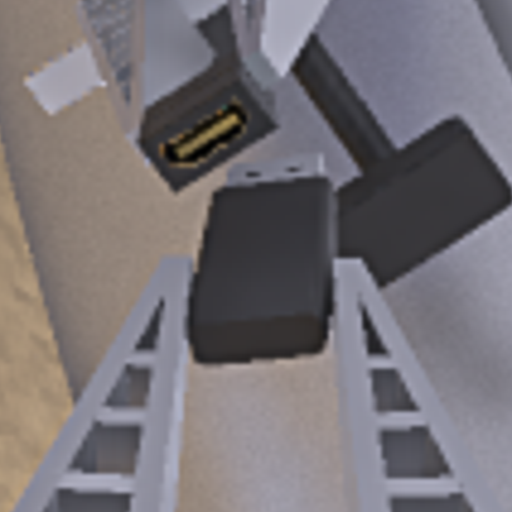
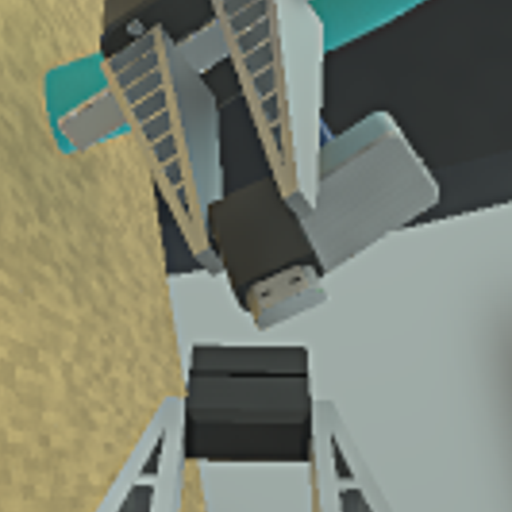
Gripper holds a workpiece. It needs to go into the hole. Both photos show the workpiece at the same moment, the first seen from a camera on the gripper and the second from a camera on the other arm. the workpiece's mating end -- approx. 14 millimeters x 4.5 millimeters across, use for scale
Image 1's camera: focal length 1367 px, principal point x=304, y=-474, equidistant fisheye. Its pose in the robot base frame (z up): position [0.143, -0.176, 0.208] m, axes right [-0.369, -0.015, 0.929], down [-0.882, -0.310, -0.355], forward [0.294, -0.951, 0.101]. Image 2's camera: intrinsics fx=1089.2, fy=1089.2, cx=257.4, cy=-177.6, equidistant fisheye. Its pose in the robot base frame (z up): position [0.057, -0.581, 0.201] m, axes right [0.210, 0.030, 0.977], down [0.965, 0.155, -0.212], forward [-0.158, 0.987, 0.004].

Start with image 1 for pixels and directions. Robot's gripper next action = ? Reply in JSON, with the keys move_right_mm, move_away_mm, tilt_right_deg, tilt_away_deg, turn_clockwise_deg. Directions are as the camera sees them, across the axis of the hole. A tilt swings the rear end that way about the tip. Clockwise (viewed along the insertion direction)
{"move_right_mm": -10.6, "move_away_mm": -2.9, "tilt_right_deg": 6, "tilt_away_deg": -12, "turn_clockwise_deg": -24}
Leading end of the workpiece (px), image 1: x=278, y=170
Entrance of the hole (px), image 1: x=207, y=137
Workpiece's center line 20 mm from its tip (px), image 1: x=269, y=240
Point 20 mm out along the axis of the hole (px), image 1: x=205, y=175
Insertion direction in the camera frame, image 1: [-0.05, 0.16, 0.99]
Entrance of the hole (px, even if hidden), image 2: x=249, y=370
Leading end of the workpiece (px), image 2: x=290, y=307
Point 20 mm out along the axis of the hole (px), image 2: x=250, y=321
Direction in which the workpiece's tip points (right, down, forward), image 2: [0.20, 0.13, -0.97]
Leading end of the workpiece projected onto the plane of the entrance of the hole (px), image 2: x=291, y=330
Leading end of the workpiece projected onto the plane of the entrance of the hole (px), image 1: x=276, y=152
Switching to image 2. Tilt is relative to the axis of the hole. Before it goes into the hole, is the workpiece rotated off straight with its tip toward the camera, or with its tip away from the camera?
It's rotated with its tip away from the camera.
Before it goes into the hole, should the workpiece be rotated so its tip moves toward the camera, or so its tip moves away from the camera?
It should be rotated so its tip moves toward the camera.
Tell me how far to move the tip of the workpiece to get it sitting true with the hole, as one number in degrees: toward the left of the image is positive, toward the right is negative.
11°
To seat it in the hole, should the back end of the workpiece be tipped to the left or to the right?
right
